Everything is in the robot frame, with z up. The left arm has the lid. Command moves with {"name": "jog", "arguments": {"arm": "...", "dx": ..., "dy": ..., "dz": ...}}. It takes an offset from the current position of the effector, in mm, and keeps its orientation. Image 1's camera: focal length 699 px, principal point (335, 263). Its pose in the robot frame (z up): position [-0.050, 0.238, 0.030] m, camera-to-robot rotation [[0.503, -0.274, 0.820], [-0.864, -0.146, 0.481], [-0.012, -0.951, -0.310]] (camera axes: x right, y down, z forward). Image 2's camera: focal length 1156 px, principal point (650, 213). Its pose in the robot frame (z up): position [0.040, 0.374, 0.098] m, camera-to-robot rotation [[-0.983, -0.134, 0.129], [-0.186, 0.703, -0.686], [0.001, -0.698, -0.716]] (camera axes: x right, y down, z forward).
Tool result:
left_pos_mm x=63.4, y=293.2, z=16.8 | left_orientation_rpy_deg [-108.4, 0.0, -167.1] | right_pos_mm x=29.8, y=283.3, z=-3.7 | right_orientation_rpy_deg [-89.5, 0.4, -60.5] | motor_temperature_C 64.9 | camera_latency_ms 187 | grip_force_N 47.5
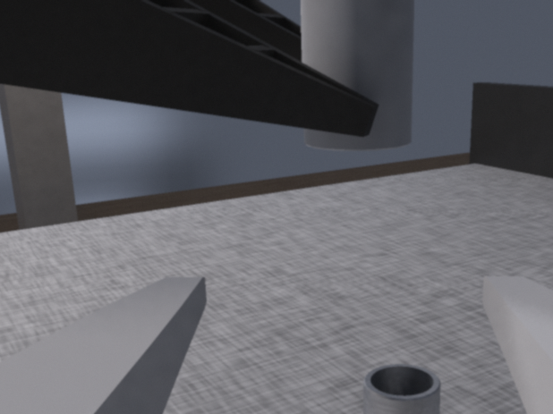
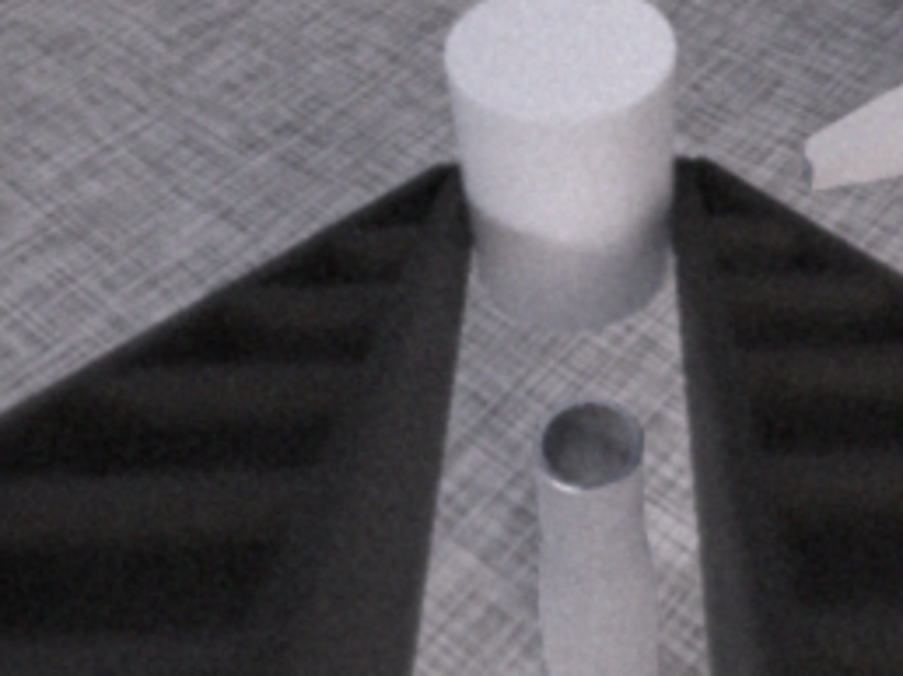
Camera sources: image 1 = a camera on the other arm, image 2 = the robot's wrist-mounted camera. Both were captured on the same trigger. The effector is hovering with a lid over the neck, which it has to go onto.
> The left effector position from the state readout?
x=63.4, y=293.2, z=16.8
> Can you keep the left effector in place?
{"name": "jog", "arguments": {"arm": "left", "dx": 0.0, "dy": 0.0, "dz": 0.0}}
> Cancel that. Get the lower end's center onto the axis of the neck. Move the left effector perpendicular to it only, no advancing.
{"name": "jog", "arguments": {"arm": "left", "dx": 2.4, "dy": -8.6, "dz": 0.0}}
